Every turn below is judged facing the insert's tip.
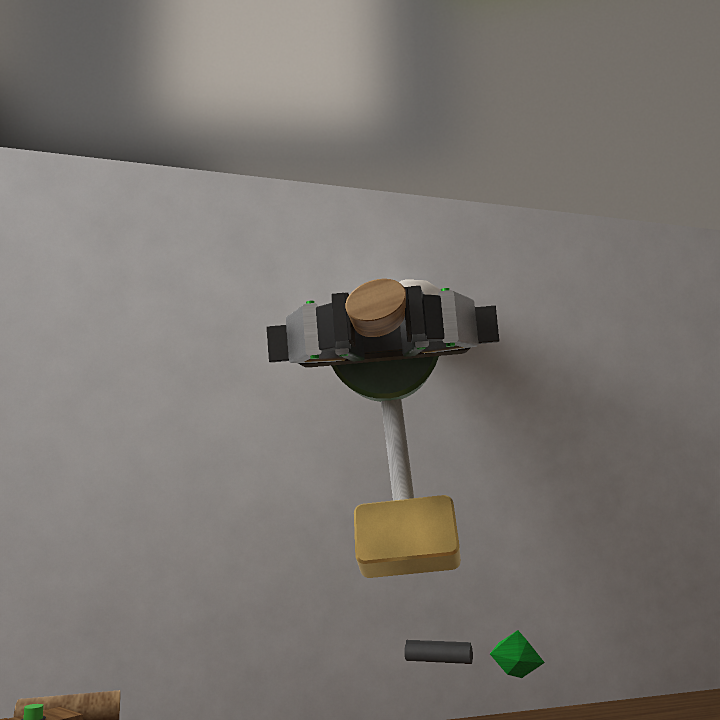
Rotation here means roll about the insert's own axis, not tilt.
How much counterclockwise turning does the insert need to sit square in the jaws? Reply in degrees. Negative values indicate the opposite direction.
-14
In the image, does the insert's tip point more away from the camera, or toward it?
Toward
